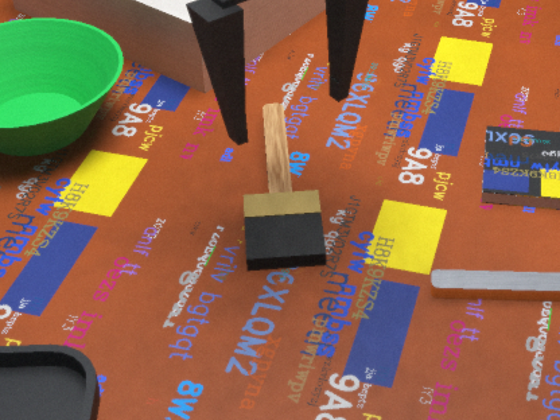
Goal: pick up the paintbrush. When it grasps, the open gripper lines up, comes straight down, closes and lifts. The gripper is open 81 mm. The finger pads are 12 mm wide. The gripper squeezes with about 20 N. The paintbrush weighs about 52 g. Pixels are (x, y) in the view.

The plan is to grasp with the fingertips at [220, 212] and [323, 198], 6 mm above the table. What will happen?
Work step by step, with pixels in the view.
Way in: clear.
The fingers overlap it by 7 mm from their tips.
Width at the pads: 59 mm
Once gripped, the pads press on it head-on.
Weight: about 52 g
Center of mass: [281, 198], 5 mm horizontally from the middle of where it's gripped
The pads can hold that.
Answer: It's held firmly, and lifts cleanly.
